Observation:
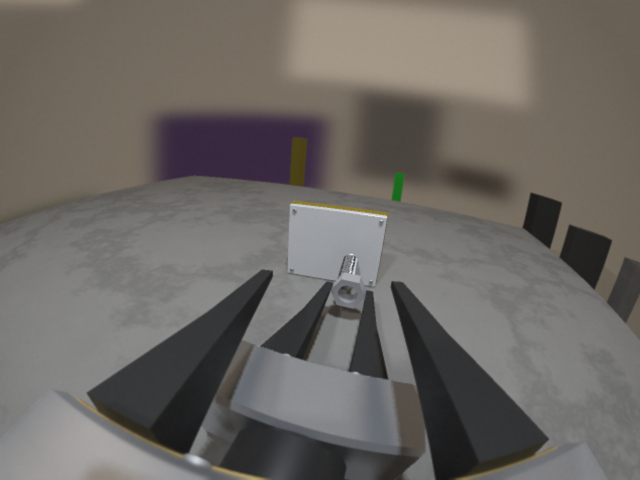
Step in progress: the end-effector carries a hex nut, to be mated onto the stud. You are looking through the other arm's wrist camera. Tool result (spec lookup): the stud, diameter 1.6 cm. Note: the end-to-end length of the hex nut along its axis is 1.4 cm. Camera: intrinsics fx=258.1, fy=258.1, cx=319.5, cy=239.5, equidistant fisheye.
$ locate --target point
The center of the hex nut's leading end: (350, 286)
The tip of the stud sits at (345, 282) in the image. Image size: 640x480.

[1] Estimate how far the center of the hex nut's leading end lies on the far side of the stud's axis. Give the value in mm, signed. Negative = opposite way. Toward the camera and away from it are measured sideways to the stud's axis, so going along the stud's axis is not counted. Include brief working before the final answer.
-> Leading end at (350, 286), stud at (345, 282)
Gap along the axis ≈ 4.5 mm
Pushed straight on, it lands at (350, 284)
Its miss has a component of 0.1 px away from the camera
Scale that way ≈ 0.97 px/mm
Offset = 0.1 / 0.97 = 0.1 mm
Answer: 0.1
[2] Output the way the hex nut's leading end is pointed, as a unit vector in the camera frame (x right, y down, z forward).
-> [0.25, -0.31, 0.92]
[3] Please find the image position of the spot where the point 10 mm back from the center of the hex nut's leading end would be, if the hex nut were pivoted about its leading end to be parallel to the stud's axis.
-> (348, 292)
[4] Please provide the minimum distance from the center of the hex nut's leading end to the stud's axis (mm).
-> 4.9
